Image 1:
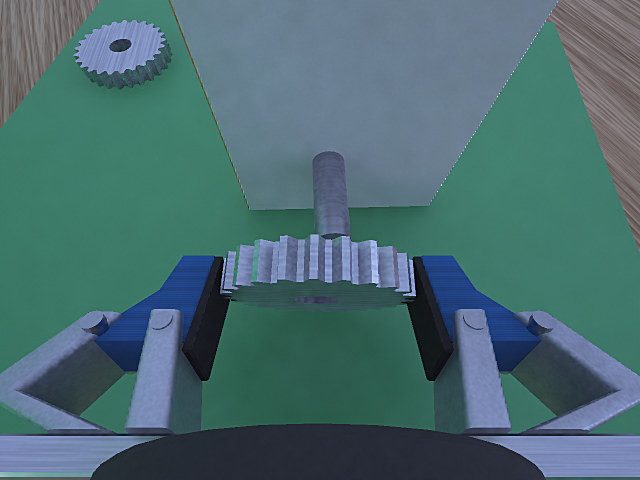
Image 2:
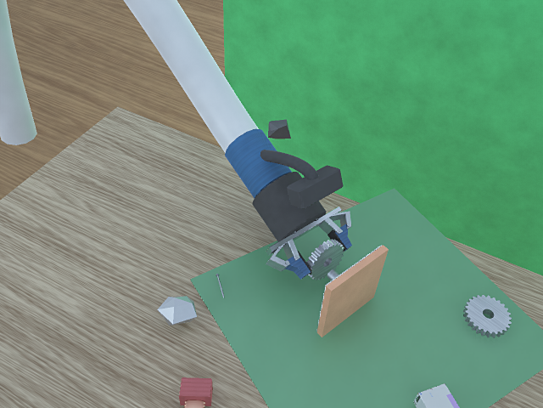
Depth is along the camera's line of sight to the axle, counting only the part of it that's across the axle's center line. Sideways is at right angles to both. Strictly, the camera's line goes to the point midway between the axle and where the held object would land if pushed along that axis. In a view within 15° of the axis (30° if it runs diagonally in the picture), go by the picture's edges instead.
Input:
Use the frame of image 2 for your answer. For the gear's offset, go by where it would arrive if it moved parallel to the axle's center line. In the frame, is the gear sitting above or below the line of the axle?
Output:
Above
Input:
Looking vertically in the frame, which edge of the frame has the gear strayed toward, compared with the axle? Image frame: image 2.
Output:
The top edge
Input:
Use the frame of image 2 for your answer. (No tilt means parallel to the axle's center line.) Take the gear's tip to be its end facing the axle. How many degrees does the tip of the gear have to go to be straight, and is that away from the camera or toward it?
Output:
6.1°, away from the camera
